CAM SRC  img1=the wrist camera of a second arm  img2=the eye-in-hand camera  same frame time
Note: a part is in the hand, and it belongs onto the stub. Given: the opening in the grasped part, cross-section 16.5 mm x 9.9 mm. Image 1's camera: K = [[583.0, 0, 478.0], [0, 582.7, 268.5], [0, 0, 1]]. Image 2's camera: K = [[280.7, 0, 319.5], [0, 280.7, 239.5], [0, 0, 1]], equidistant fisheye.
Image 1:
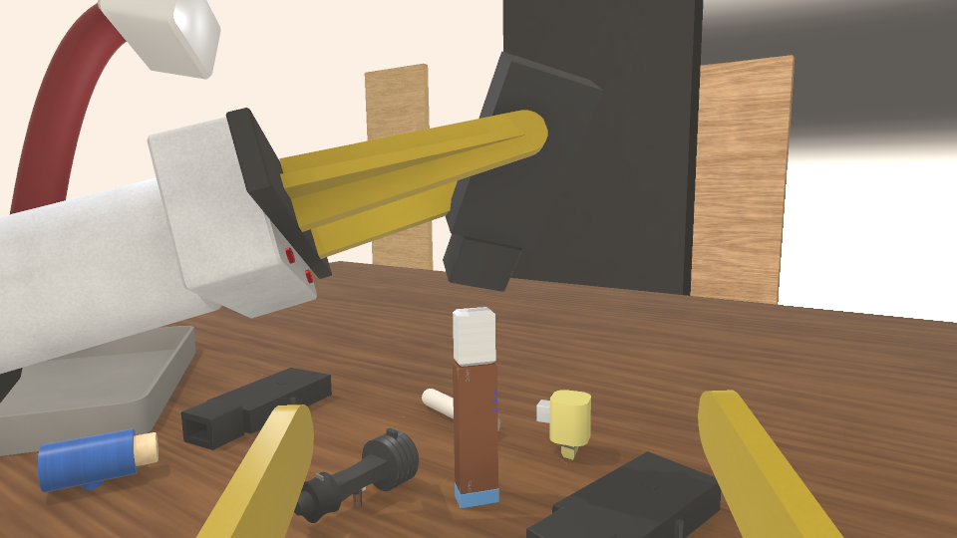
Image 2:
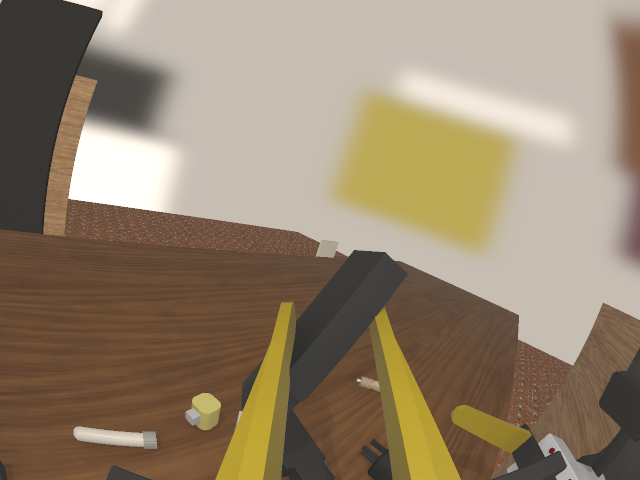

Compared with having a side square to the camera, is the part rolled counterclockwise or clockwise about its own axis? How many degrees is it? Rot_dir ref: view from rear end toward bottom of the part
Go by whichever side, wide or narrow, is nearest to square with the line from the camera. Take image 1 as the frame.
counterclockwise, 22.1°
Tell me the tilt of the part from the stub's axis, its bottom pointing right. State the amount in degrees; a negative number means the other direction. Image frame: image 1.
-19.3
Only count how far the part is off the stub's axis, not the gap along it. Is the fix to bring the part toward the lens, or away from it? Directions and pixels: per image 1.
Away from the lens, 2 mm.
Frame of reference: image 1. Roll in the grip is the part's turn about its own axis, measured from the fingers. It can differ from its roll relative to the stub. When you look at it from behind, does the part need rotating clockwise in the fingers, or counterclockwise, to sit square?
clockwise
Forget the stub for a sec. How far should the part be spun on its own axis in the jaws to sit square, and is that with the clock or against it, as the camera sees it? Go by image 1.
20.0 degrees with the clock
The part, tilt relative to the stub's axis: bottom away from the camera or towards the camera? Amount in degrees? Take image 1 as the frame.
away, 20.9°
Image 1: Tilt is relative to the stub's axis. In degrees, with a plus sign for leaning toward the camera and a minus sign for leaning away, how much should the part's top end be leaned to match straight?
-20.9°
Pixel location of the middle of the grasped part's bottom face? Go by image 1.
(473,275)
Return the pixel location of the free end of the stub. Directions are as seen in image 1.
(473,309)
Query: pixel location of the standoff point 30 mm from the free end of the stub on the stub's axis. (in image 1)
(472,237)
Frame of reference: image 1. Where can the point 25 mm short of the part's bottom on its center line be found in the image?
(493,222)
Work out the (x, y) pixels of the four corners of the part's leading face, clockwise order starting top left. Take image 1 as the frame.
(441,258), (495,268), (505,292), (448,282)
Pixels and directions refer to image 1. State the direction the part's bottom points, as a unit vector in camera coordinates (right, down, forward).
[-0.32, 0.82, 0.47]
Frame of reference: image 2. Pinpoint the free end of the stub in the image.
(247,422)
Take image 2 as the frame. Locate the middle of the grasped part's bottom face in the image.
(257,404)
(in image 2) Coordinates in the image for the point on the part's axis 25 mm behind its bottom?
(292,366)
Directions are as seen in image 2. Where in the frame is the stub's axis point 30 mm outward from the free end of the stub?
(259,378)
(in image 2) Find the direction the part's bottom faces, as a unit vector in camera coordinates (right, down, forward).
[-0.63, 0.76, -0.15]
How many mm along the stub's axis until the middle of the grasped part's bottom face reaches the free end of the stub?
15 mm
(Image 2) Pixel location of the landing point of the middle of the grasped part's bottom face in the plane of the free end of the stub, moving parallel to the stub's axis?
(251,423)
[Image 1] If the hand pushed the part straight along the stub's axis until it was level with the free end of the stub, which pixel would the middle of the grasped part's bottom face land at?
(473,310)
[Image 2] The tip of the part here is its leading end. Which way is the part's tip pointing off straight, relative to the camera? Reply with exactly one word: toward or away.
toward
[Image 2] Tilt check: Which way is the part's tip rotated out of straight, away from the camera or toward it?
The tip is rotated 17.6° toward the camera.
